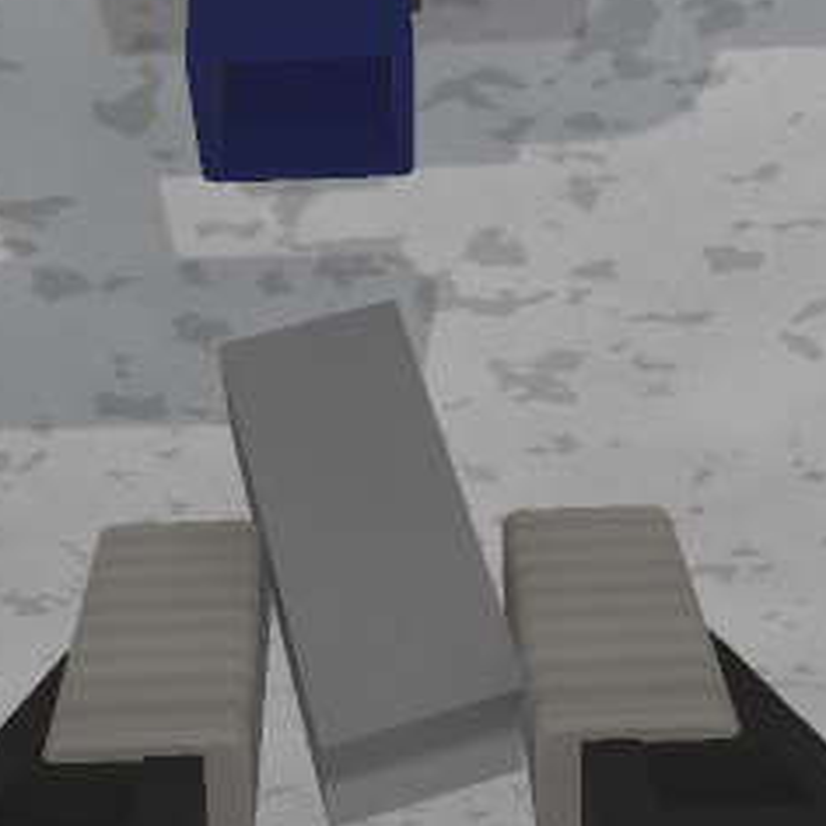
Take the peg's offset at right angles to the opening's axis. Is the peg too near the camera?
No
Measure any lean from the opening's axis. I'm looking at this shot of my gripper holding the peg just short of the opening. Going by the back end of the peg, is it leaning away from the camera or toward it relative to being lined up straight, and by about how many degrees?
Toward the camera, 4°
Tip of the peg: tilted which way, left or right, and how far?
14° to the left
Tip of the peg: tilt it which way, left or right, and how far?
14° to the right
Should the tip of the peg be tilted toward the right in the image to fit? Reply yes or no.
yes
